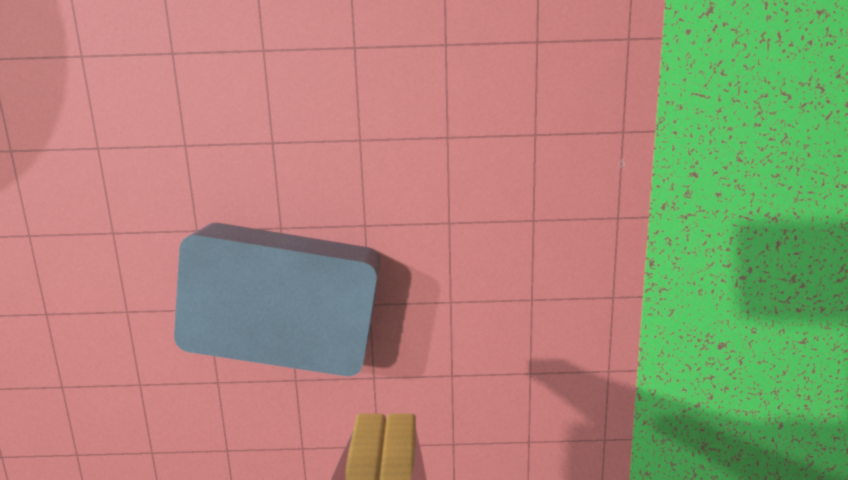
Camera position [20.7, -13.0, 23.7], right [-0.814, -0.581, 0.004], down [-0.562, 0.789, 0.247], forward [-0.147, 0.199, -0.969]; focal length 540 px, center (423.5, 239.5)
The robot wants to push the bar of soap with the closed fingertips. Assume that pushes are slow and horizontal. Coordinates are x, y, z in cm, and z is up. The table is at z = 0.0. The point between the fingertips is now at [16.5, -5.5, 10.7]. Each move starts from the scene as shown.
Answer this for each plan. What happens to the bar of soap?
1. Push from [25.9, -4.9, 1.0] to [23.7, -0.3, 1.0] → It slides, and turns counterclockwise by about 35° (seen from above).
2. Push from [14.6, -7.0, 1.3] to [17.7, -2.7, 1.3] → It slides, and turns clockwise by about 15° (seen from above).
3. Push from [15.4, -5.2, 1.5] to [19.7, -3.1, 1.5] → It slides along with almost no turn.
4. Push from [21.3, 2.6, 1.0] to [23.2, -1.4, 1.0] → It slides, and turns clockwise by about 30° (seen from above).
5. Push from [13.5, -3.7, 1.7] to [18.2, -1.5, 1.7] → It slides, and turns clockwise by about 15° (seen from above).
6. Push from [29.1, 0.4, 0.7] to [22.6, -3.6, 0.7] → It slides, and turns clockwise by about 20° (seen from above).
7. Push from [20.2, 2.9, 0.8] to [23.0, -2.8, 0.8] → It slides, and turns clockwise by about 35° (seen from above).
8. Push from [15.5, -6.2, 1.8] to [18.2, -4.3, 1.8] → It slides along with almost no turn.
